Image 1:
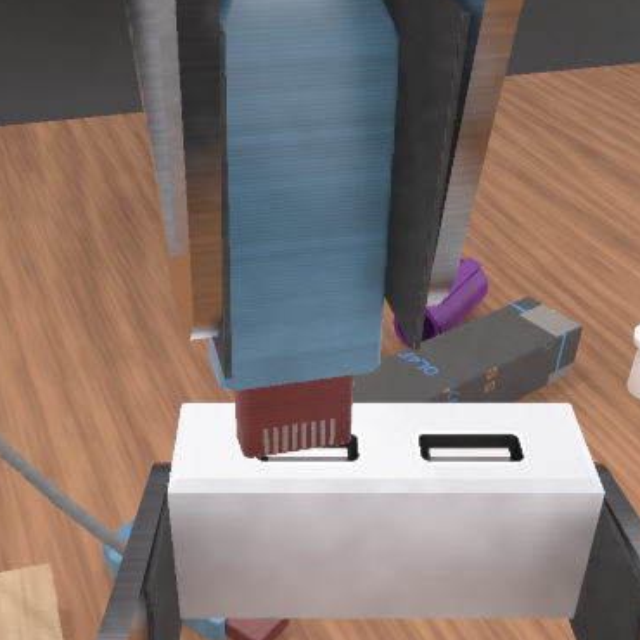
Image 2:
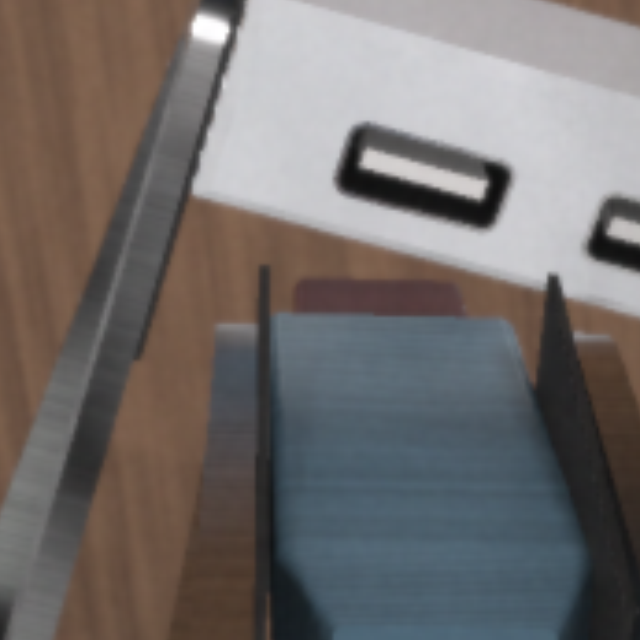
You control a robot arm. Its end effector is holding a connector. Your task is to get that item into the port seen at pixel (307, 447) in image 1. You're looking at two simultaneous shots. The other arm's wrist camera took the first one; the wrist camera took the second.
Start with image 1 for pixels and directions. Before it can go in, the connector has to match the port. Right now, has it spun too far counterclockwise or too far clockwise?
counterclockwise
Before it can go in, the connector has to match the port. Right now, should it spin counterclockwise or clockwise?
clockwise
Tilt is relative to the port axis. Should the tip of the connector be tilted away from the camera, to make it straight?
Yes
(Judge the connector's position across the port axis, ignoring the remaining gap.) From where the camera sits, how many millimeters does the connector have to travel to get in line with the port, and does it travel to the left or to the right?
2 mm, to the right
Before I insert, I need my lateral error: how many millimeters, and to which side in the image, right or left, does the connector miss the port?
2 mm, left
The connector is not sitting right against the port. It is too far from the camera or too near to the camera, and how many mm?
Too near to the camera, by 9 mm.
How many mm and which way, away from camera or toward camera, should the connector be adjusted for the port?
9 mm away from the camera.
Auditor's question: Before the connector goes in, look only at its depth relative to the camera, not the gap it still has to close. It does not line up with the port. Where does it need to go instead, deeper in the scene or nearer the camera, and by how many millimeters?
Deeper in the scene, 9 mm
